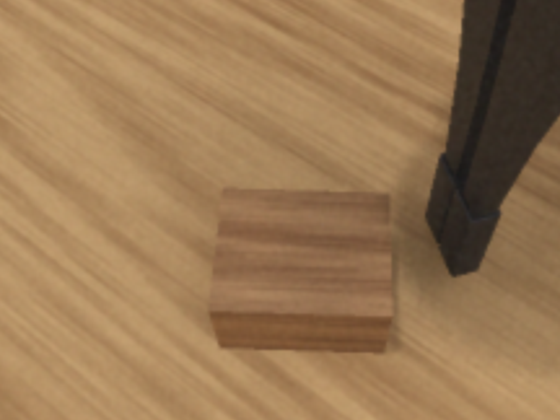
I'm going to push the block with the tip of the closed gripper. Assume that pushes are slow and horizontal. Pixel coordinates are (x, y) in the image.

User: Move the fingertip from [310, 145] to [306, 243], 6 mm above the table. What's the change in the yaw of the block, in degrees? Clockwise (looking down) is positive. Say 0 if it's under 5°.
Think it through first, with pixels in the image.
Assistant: In the image, it goes mostly down.
The center of mass is at [303, 271]. Projected to the push's height, it's at [304, 281].
The push's line passes through the center of mass.
Pushing down, through the center of mass, slides it with almost no turn.
Answer: 0
